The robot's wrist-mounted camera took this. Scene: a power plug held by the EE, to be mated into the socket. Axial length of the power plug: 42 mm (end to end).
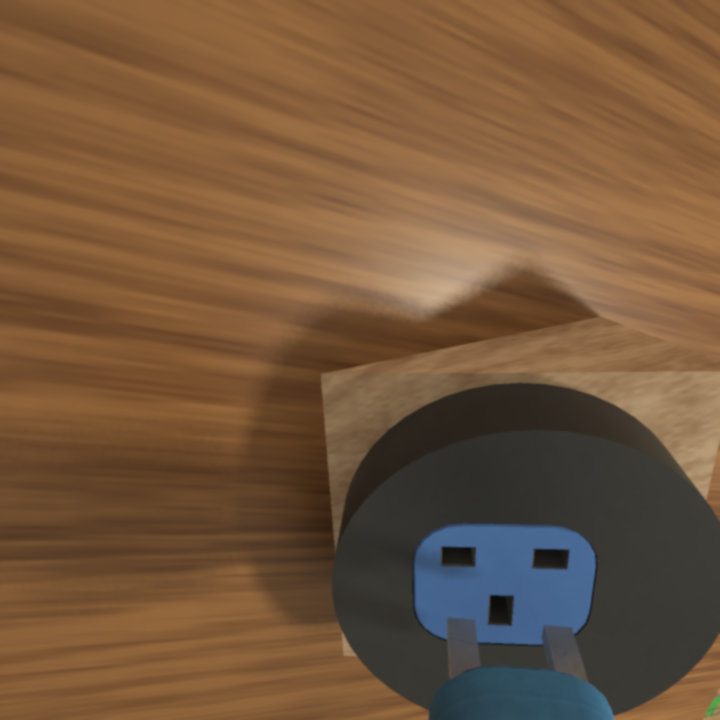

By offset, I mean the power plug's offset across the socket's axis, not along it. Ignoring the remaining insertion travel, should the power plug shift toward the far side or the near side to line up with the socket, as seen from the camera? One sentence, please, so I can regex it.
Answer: It should shift toward the near side.
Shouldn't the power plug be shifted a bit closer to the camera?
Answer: Yes
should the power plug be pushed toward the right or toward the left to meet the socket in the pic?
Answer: toward the right
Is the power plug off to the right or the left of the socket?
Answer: It's off to the left.
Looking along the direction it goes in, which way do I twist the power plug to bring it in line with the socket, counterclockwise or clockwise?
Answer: Twist it 3.3° counterclockwise.
